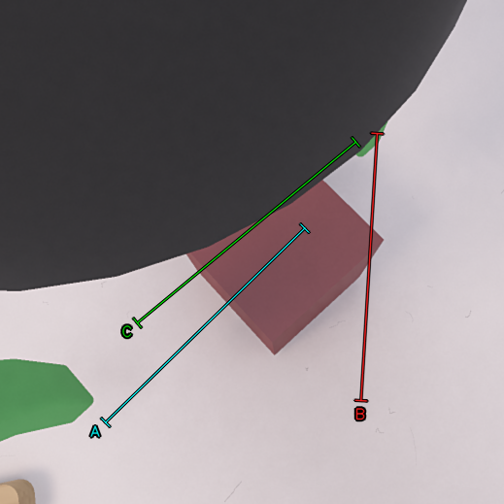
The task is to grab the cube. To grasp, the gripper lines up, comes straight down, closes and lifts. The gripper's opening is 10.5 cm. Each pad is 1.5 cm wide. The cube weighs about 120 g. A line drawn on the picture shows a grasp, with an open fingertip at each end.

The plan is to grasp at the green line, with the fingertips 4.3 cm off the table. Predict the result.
It's held firmly, and lifts cleanly.
